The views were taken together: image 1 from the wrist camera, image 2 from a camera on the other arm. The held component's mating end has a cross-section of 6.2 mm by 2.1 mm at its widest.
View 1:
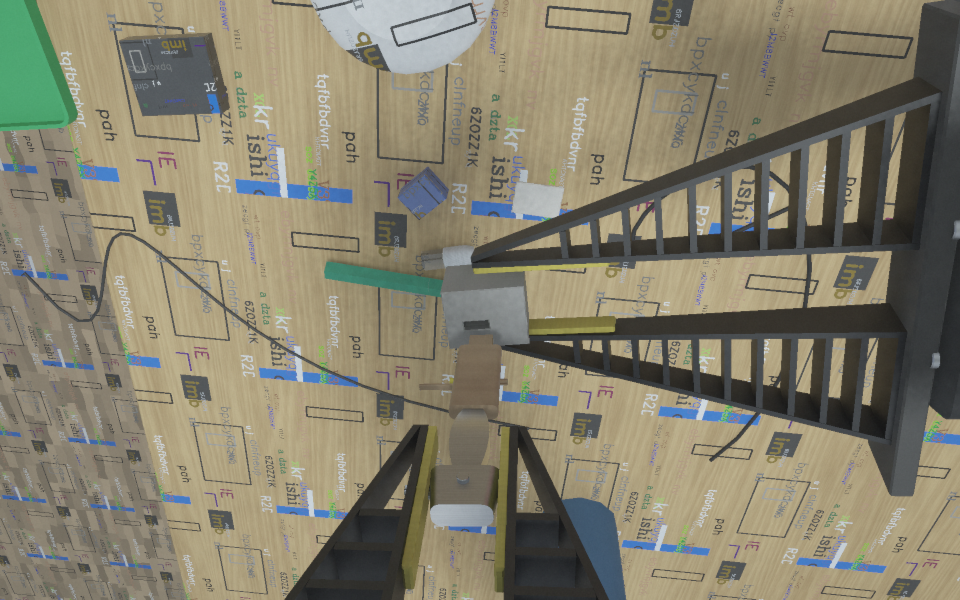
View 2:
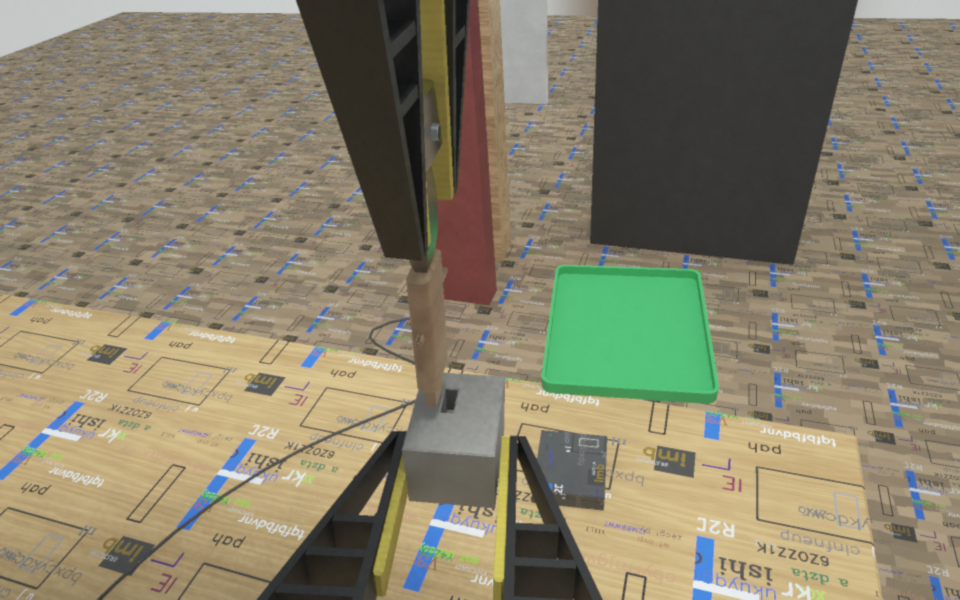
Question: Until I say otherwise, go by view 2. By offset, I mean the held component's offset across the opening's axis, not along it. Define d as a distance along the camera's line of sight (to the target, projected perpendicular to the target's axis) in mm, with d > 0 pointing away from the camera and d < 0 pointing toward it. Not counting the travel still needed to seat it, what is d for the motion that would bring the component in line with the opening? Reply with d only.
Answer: 0.7

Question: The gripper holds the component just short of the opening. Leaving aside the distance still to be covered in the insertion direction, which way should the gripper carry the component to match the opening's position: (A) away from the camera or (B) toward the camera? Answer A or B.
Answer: A

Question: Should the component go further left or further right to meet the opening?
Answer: right

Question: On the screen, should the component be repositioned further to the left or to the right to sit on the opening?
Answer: It should be repositioned further to the right.
